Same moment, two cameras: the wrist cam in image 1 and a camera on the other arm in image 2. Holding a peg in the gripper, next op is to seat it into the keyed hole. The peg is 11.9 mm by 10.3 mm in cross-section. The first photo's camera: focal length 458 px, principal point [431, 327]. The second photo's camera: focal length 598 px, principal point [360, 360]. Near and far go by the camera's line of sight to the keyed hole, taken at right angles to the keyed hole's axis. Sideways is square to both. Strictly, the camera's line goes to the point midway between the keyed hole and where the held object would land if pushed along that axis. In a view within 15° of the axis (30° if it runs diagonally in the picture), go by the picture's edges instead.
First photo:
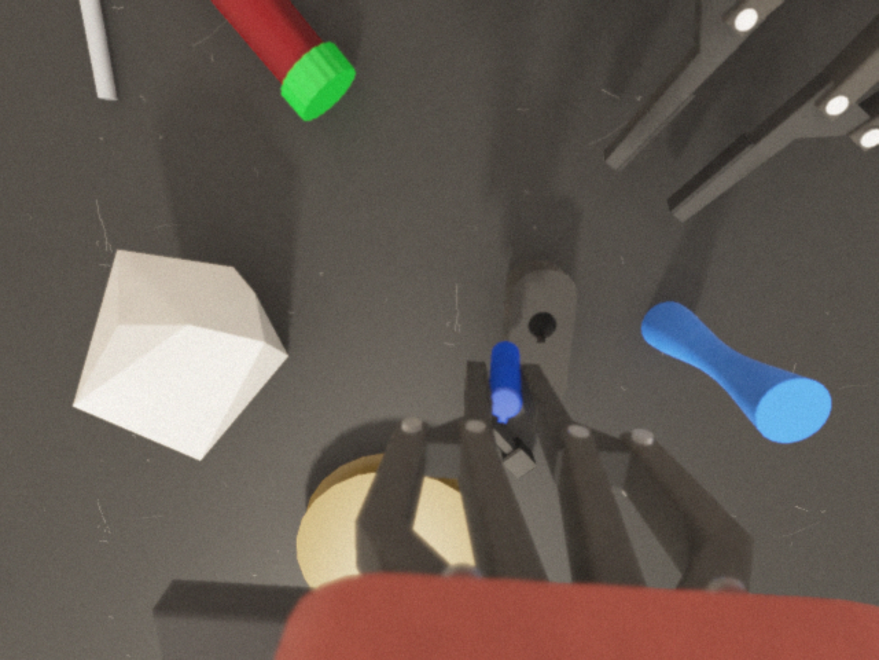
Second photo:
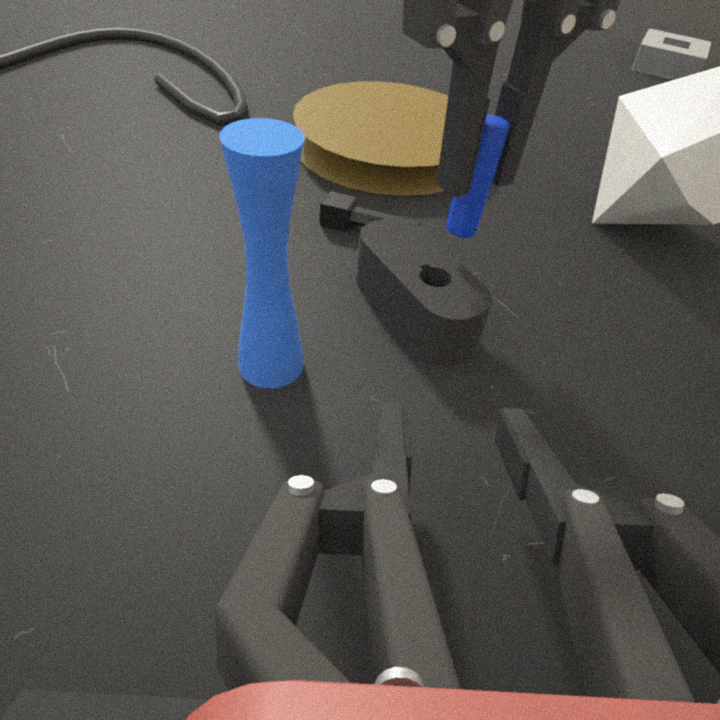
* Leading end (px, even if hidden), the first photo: [505, 353]
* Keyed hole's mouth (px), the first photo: [542, 325]
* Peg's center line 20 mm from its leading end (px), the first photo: [504, 377]
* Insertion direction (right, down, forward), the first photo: [0.03, -0.31, 0.95]
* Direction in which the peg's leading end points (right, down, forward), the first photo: [0.16, -0.35, 0.92]
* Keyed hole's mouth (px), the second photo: [435, 276]
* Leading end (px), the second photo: [460, 231]
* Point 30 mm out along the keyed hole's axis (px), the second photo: [452, 194]
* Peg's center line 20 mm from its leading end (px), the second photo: [477, 174]
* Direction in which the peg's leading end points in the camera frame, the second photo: [-0.16, 0.77, 0.62]
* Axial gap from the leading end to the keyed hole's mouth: 8.5 mm
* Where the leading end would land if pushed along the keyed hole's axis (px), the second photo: [455, 252]
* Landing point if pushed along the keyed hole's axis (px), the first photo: [502, 345]
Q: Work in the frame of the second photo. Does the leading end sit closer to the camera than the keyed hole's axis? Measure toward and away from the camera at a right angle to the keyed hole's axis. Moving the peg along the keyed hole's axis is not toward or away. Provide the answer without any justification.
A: No
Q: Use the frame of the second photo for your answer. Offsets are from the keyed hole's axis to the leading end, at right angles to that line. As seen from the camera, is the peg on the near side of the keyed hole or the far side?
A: far
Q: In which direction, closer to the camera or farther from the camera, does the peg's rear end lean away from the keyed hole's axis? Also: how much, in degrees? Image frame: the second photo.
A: 6.8° farther
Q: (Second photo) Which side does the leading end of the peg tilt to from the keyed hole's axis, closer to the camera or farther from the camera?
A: Closer
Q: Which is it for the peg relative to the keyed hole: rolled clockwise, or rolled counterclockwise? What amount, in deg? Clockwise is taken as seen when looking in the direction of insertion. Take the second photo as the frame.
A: 1.1° clockwise
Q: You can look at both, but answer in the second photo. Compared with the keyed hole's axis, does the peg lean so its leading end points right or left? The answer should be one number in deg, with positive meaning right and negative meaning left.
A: -3.2
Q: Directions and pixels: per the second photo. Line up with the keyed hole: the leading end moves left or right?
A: Left
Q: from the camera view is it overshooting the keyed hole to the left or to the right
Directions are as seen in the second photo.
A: to the right
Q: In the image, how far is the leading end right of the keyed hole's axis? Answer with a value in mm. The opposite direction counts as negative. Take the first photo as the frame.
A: -16.9
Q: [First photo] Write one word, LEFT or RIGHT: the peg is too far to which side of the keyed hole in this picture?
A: LEFT
